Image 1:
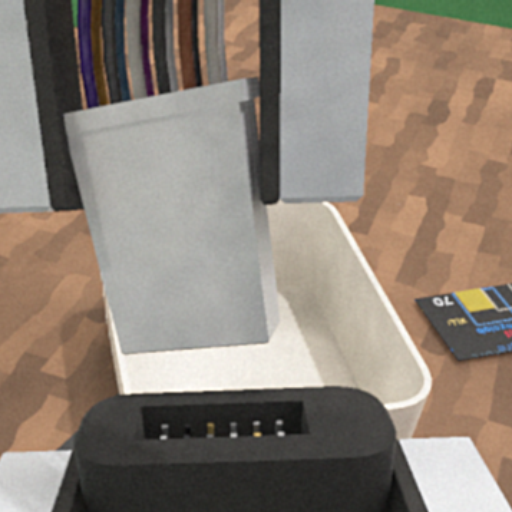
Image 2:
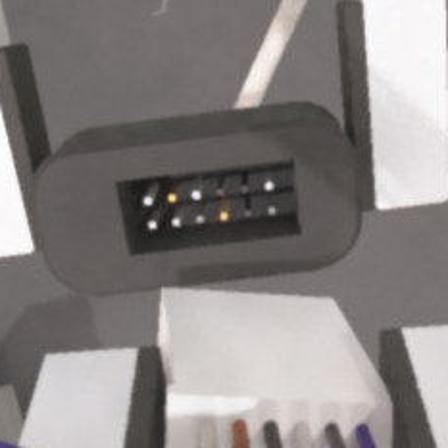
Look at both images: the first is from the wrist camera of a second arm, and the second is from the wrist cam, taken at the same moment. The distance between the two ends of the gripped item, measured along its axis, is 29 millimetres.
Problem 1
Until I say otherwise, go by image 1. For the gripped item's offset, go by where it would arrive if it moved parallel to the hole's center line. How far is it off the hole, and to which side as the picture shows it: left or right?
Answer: 2.1 mm to the left
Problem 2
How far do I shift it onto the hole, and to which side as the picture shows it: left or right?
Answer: 2.1 mm to the right
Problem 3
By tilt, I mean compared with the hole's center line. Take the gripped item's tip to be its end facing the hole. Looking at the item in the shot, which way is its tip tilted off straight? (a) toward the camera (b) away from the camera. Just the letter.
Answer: a
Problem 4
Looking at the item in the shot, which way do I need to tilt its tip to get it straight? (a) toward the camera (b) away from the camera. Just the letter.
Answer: b
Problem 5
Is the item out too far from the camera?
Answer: Yes
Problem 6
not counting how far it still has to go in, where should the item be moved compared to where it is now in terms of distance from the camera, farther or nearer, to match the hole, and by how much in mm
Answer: nearer, 13.5 mm
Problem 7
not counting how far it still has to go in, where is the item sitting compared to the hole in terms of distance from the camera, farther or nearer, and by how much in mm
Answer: farther, 13.5 mm
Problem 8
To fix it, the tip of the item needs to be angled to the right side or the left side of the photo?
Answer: It needs to be angled to the left side.
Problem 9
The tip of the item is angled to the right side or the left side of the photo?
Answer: It is angled to the right side.
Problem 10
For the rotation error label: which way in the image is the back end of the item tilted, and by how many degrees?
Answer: Left, 7.0°
